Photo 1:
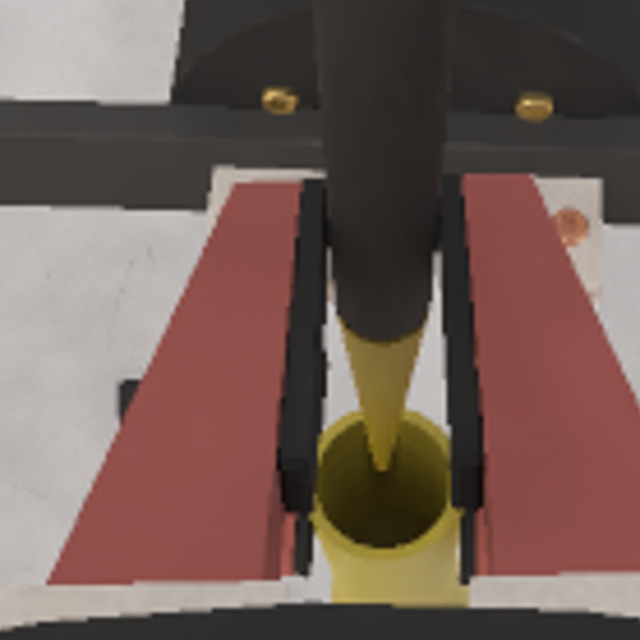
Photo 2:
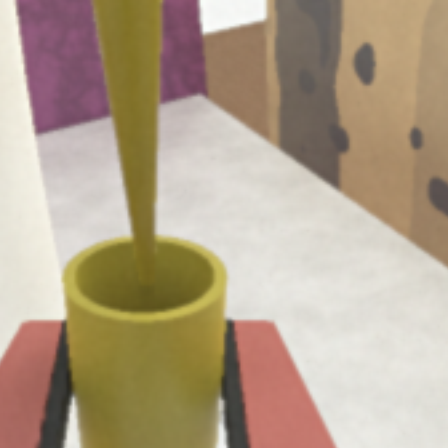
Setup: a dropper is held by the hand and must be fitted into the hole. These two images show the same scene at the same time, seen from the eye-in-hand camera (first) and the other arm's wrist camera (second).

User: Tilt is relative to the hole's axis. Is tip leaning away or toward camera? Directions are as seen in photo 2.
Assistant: away
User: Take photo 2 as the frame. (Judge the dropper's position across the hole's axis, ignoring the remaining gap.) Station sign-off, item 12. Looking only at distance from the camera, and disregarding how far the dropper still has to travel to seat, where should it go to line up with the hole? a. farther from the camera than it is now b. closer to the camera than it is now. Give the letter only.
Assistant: a
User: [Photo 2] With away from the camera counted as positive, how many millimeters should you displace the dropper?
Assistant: 1.9 mm
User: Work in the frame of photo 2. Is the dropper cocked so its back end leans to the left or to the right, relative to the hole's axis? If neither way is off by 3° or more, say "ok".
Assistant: ok
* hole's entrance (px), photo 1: (383, 481)
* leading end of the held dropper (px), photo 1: (381, 464)
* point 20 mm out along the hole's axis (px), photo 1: (375, 427)
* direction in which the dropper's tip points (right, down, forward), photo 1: [0.00, 0.46, 0.89]
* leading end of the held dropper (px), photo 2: (147, 281)
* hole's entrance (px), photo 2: (144, 274)
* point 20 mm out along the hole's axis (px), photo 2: (140, 88)
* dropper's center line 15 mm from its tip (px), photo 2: (137, 149)
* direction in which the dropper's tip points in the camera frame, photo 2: [0.04, 0.75, 0.66]
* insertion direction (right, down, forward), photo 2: [0.00, 0.78, 0.63]
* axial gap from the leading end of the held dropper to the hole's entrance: 0.2 mm
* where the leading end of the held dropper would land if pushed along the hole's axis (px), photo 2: (147, 283)
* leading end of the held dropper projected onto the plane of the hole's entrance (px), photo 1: (381, 464)
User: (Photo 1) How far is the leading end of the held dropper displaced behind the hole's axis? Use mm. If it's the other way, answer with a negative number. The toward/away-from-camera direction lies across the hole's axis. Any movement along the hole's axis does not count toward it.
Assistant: 1.9
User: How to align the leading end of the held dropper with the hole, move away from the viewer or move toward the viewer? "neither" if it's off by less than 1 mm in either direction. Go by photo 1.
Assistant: toward
